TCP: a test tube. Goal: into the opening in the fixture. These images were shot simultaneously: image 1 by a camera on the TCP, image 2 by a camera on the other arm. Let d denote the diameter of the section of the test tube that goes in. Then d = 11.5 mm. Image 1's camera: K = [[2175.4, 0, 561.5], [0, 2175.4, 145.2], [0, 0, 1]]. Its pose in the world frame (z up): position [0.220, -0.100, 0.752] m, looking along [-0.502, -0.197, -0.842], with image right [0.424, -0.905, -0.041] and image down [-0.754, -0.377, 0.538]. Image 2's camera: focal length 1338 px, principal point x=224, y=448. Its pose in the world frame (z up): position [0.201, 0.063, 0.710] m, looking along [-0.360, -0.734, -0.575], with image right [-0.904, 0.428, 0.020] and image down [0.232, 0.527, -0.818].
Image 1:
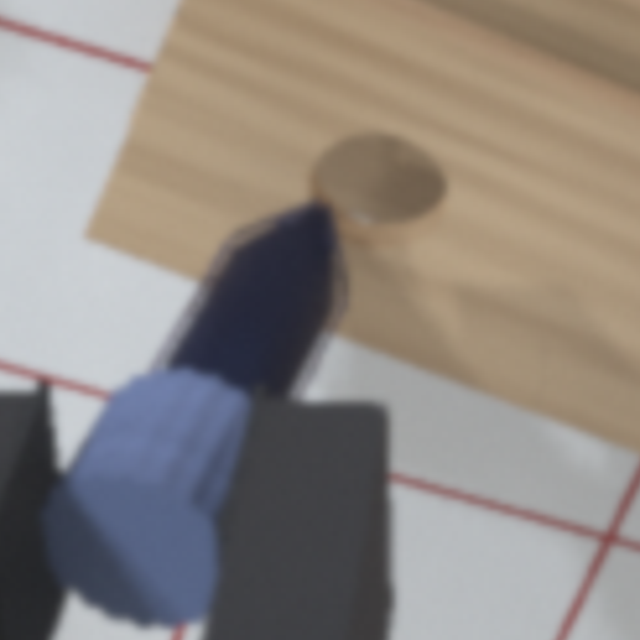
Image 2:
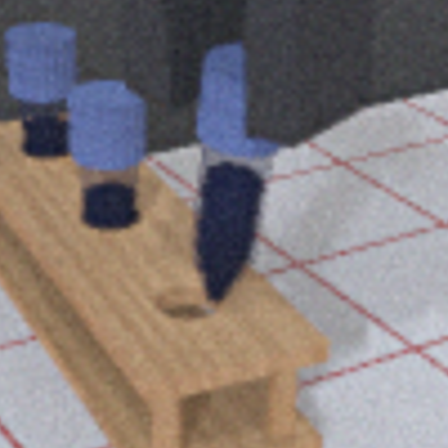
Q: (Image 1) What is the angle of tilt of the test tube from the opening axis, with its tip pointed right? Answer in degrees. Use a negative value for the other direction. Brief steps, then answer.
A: Tip at x=319, y=212
30 mm back along its center line: x=202, y=428
If it were straight, that would be at x=265, y=438
The difference has a component of 64.0 px left
At about 13.45 px/mm, that's 64.0 / 13.45 = 4.8 mm
Its back end leans asin(4.8 / 30) = 9° that way, so its tip points right
Answer: 9
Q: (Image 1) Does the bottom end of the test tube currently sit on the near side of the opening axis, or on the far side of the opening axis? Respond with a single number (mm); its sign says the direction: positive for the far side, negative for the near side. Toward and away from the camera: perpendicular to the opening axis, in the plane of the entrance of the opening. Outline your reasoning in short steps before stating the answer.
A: Image 1: tip at x=319, y=212, opening at x=378, y=192
Image 2: tip at x=215, y=301, opening at x=188, y=302
Let g be the gap along the axis, d the offset away from image 1's camera, and s the offset to the right in image 1
s ≈ -4.6 mm
In image 1 it looks 2.7 mm out along the axis: 0.57 g + 0.82 d + 0.02 s = 2.7
In image 2 it looks 0.2 mm out along the axis: 0.88 g + 0.29 d + 0.39 s = 0.2
Solving: g = 1.5 mm, d = 2.4 mm
Answer: 2.4
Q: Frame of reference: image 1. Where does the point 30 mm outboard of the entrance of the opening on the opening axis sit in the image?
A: x=333, y=414
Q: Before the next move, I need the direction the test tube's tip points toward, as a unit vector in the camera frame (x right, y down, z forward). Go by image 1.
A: [0.20, -0.51, 0.83]
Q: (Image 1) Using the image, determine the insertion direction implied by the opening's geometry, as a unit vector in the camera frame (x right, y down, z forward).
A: [0.04, -0.54, 0.84]
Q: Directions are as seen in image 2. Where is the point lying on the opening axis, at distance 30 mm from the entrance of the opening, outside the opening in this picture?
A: x=189, y=138
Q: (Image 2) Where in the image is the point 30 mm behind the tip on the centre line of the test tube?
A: x=239, y=146
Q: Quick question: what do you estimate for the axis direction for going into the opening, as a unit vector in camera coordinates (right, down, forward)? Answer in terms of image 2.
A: [-0.02, 0.82, 0.58]
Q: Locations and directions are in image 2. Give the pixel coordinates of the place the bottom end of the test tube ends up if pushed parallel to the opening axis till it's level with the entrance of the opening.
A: x=215, y=308
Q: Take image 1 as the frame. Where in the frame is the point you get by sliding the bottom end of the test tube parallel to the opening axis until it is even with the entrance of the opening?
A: x=321, y=202
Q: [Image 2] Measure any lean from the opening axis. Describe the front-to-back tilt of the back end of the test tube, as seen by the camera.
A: Leaning toward the camera
